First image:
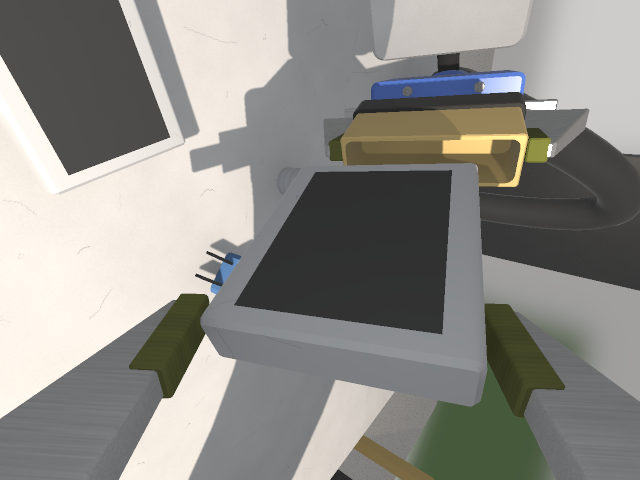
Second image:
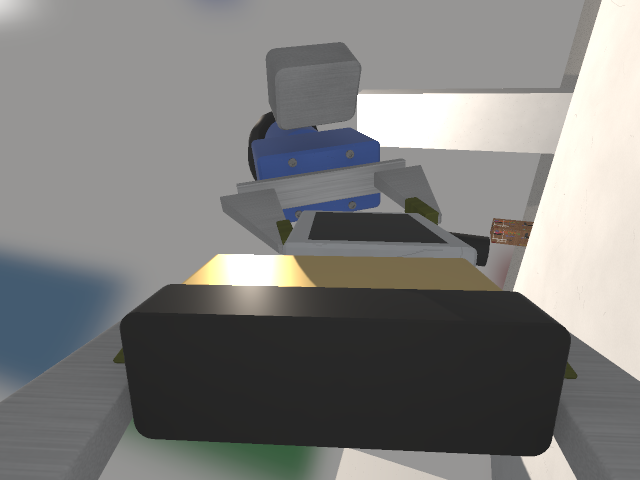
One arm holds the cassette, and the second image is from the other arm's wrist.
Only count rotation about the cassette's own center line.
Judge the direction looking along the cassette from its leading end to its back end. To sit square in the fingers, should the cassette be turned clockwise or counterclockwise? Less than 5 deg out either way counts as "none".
counterclockwise
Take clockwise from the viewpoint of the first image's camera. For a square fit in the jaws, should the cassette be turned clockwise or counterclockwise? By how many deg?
9 deg clockwise
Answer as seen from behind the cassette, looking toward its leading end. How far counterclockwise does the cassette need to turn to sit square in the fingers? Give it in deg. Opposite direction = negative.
-9
